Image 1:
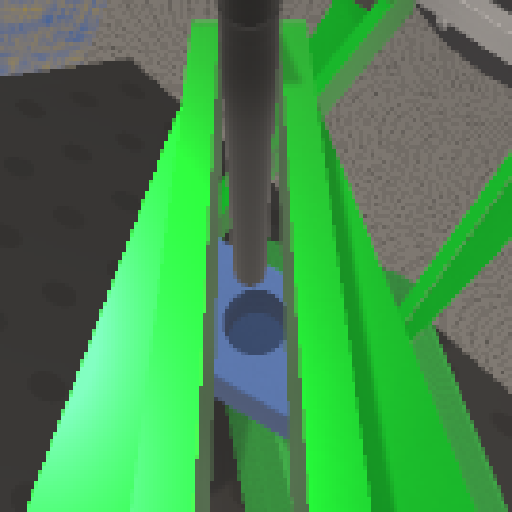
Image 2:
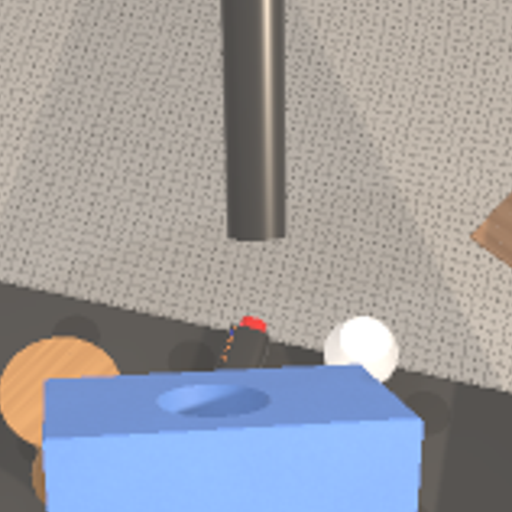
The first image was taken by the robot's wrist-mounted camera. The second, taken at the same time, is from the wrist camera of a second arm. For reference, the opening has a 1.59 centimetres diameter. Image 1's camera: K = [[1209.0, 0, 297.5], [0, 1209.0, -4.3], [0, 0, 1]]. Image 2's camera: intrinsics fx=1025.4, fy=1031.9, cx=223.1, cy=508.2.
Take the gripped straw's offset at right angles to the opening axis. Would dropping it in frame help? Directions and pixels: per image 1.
Yes
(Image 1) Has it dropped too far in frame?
No
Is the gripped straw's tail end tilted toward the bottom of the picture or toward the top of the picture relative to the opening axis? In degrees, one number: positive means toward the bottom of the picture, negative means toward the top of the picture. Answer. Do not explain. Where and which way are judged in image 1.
+1
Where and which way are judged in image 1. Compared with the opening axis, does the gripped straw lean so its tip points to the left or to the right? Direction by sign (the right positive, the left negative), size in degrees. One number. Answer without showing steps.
-1
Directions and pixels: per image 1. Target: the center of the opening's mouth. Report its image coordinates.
[255, 322]
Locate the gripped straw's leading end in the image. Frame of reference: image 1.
[250, 269]
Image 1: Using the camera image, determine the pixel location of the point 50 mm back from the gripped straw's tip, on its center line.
[249, 216]
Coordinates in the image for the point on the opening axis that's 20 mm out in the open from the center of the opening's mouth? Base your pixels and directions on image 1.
[255, 306]
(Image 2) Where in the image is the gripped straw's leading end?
[256, 237]
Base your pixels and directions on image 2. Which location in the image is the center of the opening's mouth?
[214, 399]
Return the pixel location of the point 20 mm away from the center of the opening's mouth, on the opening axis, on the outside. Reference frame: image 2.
[212, 252]
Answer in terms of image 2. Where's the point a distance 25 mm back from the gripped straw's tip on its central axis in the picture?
[252, 16]
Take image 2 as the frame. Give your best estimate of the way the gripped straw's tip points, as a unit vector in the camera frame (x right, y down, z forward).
[0.03, 0.93, 0.37]
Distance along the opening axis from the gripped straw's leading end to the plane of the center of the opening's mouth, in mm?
22.7 mm
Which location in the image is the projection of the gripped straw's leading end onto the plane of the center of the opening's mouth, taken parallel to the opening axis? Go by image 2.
[256, 411]
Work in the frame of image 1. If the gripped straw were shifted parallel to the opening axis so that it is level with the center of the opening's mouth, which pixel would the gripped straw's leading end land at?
[251, 290]
